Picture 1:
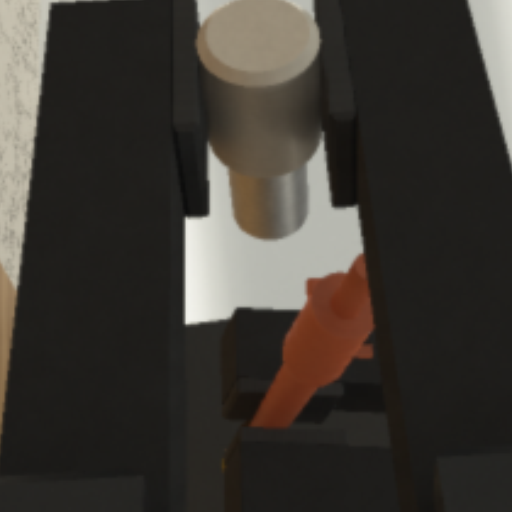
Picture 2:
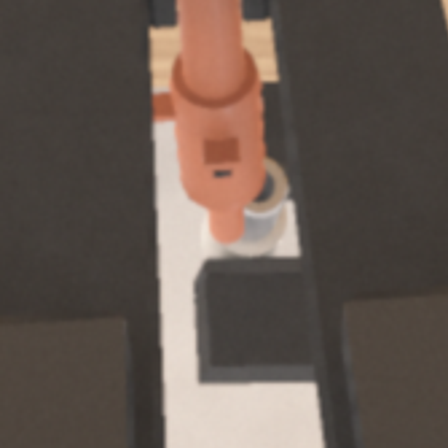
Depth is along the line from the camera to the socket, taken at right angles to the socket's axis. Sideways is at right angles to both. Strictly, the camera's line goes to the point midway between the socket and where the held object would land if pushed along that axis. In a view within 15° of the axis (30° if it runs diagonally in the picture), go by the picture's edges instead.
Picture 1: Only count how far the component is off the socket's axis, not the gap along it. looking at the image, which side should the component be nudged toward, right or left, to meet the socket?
left
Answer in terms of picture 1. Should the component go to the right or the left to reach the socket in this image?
The left
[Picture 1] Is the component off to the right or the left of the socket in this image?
The right
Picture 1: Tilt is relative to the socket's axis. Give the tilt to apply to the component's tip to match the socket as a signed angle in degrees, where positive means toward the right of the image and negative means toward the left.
-15°
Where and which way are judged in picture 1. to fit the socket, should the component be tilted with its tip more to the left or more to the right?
left
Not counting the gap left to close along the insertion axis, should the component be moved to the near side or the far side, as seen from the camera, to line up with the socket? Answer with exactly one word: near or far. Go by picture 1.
near
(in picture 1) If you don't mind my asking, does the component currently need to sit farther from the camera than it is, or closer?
closer
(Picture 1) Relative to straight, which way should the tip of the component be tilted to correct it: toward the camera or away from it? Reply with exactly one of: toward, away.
away
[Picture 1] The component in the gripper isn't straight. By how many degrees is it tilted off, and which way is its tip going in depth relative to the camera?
6°, tip toward the camera
